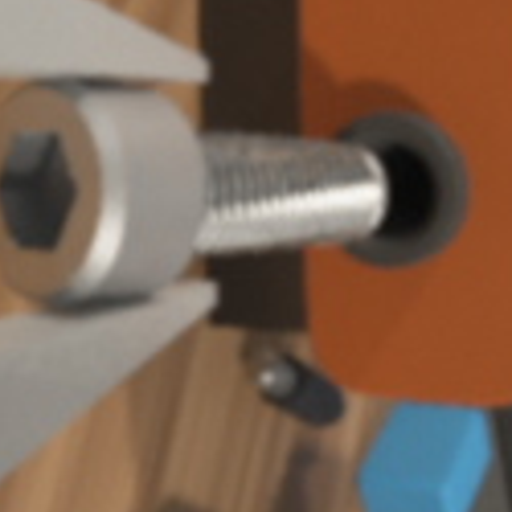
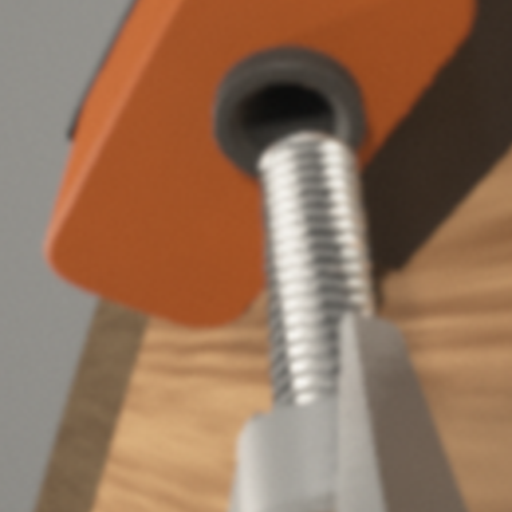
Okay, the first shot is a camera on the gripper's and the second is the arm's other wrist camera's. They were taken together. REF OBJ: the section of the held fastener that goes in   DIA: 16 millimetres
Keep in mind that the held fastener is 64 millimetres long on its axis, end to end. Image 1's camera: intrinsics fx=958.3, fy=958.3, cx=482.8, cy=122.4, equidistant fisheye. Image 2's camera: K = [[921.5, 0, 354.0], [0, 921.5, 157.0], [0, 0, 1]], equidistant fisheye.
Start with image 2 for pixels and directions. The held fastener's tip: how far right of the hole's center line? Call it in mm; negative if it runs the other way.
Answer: 3.2
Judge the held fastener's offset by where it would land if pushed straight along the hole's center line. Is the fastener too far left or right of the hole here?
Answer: right
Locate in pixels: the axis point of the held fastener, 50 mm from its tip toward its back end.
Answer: [333, 444]
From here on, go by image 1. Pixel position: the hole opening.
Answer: [383, 191]
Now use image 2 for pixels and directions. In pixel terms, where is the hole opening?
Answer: [289, 128]
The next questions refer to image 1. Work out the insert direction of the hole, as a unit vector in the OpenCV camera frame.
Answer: [0.29, -0.01, 0.96]
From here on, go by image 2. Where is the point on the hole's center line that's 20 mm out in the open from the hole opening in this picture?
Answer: [288, 209]
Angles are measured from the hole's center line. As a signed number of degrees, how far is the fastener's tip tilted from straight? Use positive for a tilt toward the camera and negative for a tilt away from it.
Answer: +7°
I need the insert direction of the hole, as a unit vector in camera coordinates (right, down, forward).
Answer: [-0.05, -0.64, 0.76]
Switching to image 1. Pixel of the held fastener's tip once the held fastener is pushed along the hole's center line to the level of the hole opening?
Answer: [362, 189]
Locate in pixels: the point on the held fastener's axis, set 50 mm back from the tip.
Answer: [121, 191]
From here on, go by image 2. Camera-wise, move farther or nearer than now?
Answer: Nearer
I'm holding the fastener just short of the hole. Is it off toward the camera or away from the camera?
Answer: It's off away from the camera.
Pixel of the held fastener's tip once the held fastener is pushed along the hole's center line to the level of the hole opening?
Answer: [308, 137]
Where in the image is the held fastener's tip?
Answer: [308, 165]
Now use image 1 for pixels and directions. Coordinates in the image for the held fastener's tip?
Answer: [343, 193]
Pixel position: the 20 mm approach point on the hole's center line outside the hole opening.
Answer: [329, 201]
